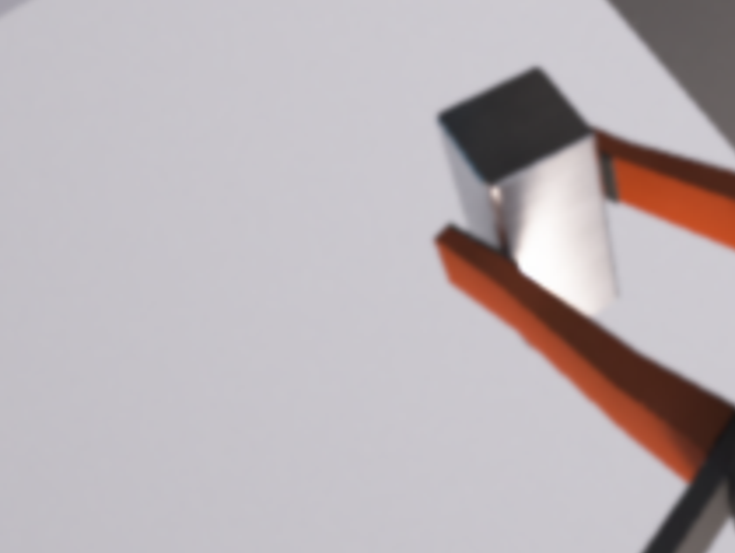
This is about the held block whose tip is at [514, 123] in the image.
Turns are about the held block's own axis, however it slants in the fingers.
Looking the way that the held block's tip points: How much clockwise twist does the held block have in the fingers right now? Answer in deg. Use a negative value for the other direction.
-22
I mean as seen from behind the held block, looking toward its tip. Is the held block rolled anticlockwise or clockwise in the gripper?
Anticlockwise
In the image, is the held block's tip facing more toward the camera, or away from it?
Toward
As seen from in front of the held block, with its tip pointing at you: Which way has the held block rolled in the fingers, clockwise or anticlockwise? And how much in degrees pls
22° clockwise
